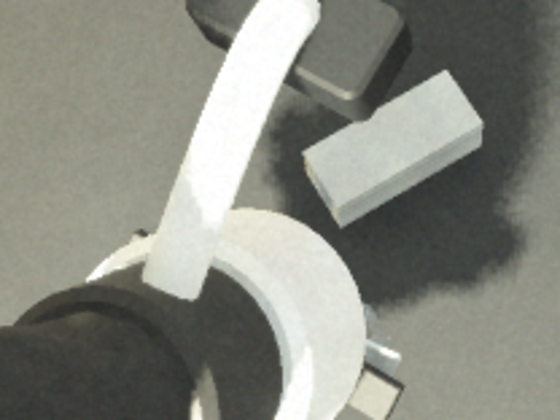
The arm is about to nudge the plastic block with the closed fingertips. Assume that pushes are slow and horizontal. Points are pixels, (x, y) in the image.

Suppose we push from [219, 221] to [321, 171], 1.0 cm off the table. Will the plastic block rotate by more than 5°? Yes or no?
No
